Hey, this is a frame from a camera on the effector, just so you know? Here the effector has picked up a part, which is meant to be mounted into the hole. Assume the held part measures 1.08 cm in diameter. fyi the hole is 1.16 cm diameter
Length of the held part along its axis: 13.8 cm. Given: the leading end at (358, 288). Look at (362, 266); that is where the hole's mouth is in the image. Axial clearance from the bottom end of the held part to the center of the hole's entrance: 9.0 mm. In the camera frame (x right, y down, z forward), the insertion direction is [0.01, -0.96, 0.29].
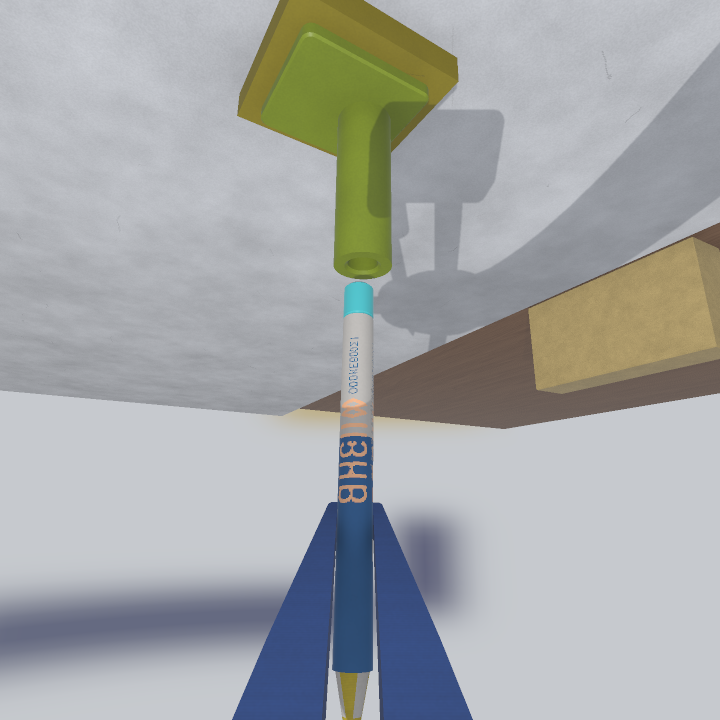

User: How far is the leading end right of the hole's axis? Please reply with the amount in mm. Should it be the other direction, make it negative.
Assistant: -1
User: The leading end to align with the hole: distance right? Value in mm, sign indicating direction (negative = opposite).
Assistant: 1
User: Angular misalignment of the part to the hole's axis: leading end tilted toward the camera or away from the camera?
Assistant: away
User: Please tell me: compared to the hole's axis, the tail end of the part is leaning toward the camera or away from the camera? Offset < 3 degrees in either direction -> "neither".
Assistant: toward
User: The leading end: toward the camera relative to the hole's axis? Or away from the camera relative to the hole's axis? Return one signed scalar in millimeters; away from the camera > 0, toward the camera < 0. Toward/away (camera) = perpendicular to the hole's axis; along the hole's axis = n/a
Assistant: 0
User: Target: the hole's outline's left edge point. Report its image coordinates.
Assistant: (347, 266)
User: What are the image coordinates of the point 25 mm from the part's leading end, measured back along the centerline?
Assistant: (357, 348)
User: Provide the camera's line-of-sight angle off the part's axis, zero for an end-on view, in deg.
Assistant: 56 degrees
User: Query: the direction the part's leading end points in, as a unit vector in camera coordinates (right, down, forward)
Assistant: [0.01, -0.90, 0.43]
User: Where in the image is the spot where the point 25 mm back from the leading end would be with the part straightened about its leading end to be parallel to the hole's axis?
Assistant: (358, 352)
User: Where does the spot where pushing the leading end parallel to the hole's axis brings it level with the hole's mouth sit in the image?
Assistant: (359, 266)
